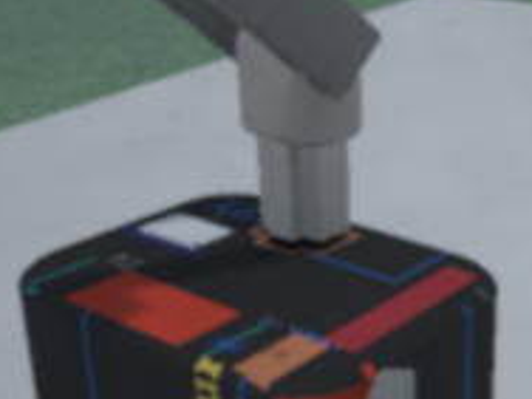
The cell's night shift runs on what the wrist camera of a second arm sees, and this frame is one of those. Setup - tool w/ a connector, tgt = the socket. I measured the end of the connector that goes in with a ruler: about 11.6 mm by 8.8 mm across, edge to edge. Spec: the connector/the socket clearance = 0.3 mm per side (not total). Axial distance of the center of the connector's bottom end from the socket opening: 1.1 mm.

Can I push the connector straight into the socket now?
Yes. It's lined up and straight, so push it straight in.
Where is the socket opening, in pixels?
(304, 234)
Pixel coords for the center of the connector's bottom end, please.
(305, 226)
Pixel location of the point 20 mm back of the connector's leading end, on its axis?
(300, 96)
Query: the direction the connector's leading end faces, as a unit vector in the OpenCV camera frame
[-0.03, 0.92, 0.39]
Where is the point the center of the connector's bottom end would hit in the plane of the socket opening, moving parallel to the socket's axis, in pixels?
(306, 233)
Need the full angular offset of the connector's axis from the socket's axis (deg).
0.1°
